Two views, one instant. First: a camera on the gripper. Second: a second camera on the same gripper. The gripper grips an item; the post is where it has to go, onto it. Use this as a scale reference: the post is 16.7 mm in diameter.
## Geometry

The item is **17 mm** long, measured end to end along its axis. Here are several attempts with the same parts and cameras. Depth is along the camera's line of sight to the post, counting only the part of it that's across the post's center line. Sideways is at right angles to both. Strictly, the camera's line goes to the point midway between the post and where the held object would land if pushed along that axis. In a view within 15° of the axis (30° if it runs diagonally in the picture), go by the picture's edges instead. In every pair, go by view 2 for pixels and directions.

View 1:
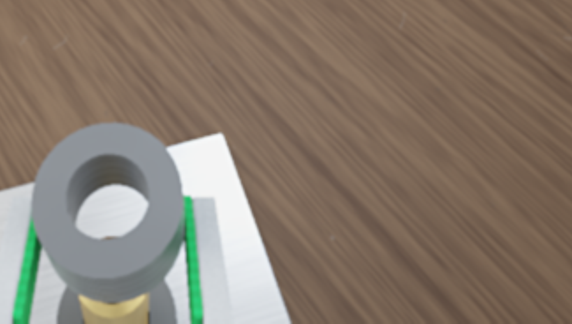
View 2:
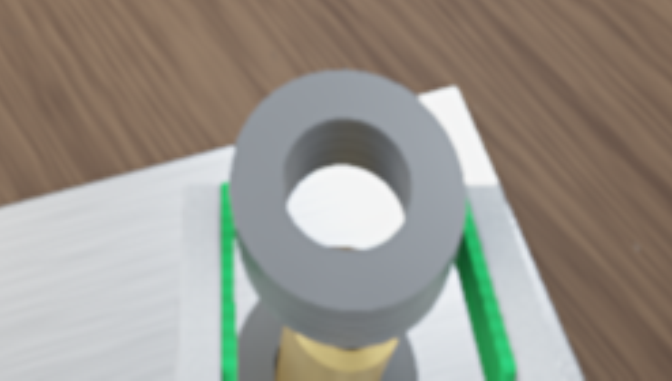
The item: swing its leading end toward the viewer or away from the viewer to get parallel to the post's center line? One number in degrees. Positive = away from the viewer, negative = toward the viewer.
0
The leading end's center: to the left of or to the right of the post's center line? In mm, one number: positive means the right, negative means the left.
-3.1
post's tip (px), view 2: [346, 301]
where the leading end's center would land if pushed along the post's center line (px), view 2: [343, 230]

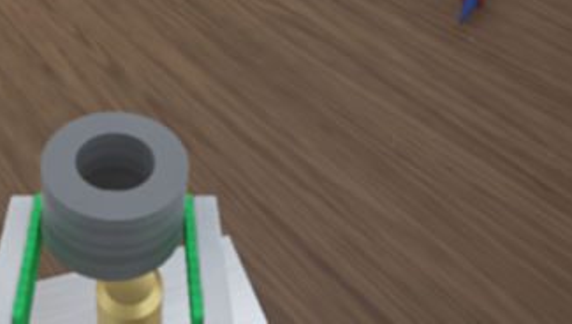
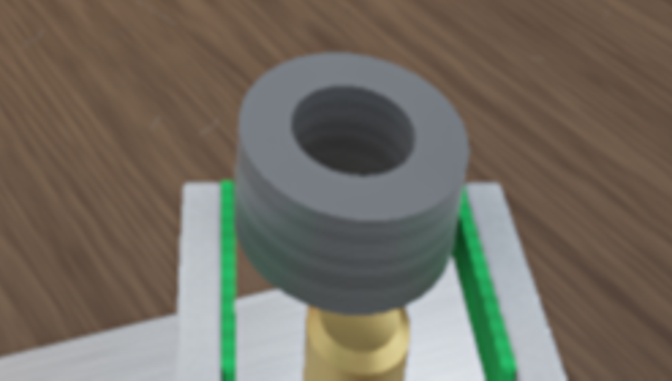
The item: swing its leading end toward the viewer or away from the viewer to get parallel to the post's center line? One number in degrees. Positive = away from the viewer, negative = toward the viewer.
4
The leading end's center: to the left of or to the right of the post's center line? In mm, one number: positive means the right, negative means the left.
-3.7
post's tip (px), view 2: [358, 313]
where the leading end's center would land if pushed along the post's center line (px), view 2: [335, 312]

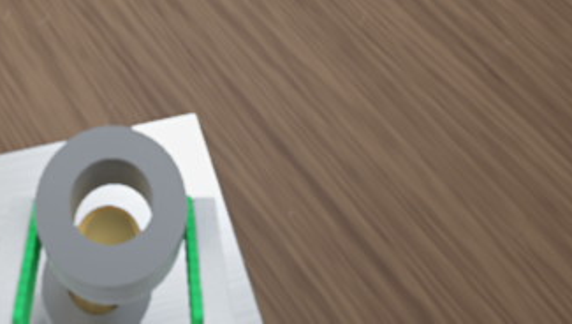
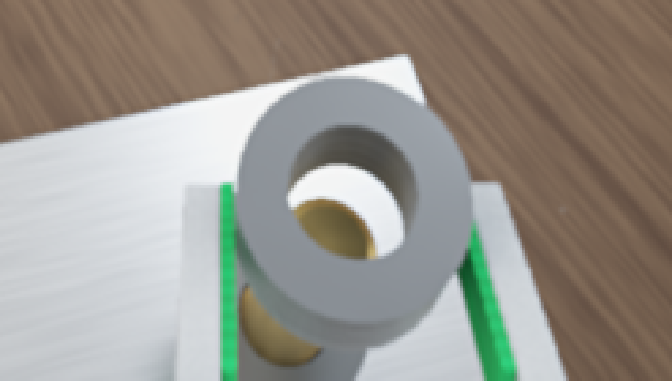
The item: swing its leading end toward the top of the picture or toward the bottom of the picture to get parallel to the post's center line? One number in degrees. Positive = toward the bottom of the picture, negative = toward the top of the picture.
0
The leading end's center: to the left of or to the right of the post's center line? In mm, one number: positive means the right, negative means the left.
0.0
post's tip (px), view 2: [329, 247]
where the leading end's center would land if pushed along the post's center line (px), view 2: [329, 247]

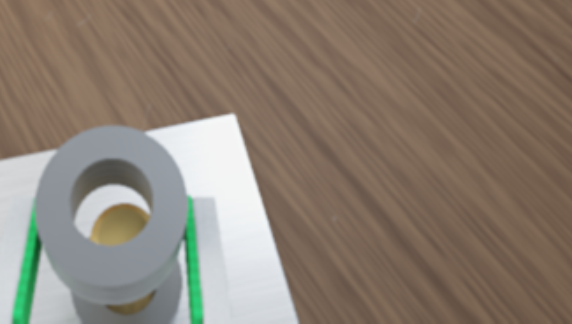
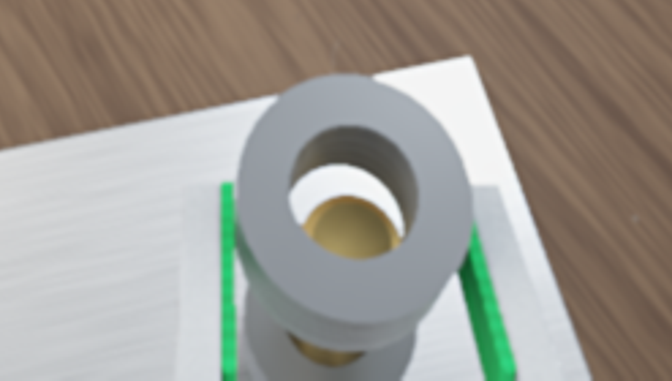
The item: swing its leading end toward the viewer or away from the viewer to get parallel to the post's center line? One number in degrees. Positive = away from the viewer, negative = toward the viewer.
0
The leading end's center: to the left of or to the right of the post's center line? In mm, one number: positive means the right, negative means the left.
-2.1
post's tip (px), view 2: [352, 244]
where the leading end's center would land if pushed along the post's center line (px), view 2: [337, 245]

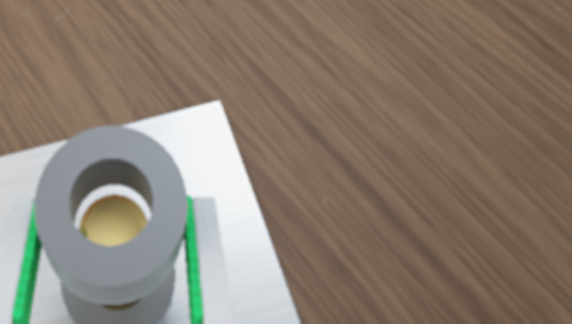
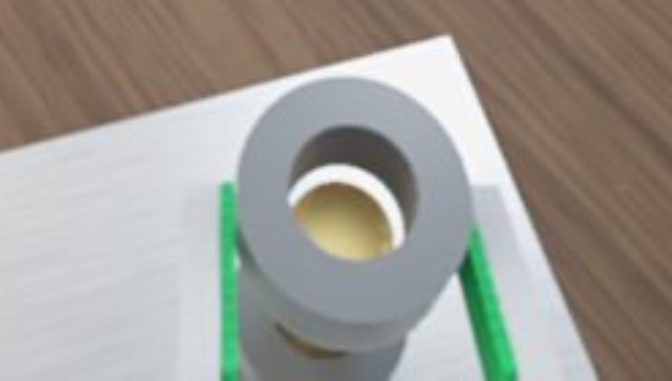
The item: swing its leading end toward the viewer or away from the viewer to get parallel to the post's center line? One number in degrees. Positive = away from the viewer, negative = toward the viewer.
0
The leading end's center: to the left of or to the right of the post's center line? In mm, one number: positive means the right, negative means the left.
0.0
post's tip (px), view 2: [341, 232]
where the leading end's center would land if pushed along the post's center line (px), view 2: [341, 232]
